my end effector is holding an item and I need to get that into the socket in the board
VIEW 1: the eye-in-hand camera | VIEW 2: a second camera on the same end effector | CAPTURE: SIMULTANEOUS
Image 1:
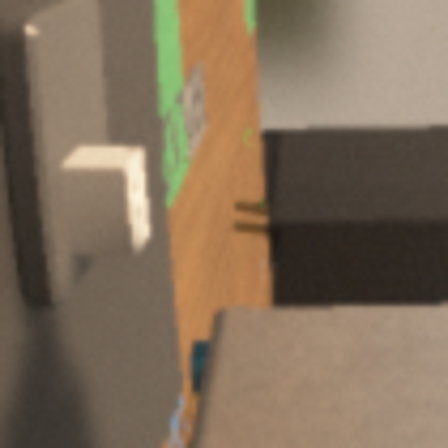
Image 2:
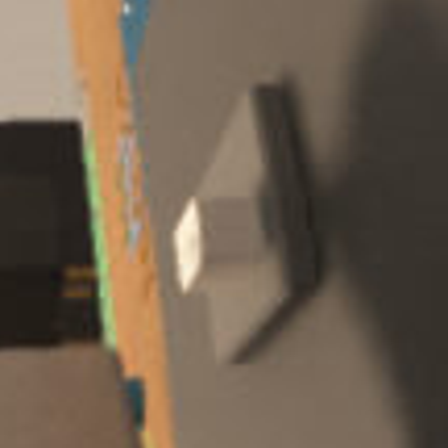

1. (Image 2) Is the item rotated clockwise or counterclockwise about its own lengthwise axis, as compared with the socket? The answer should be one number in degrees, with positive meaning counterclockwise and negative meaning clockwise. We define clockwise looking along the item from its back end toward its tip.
25
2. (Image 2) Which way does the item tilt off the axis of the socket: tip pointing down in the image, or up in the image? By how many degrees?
Unclear from this view: probably between 20 degrees up and 8 degrees down. I'd look again from closer, or from another side.
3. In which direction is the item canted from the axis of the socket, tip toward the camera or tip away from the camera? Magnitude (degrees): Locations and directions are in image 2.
Can't tell exactly from this view: somewhere between 4 degrees away and 31 degrees away. I'd look again from closer, or from another side.
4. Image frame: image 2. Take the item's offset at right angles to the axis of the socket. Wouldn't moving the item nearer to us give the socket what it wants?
No
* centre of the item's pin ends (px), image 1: (234, 215)
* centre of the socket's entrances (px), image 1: (138, 201)
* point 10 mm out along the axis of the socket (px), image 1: (213, 202)
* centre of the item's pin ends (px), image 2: (93, 282)
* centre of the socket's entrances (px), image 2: (188, 246)
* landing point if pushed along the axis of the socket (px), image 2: (192, 276)
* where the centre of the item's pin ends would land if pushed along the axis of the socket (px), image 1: (130, 214)
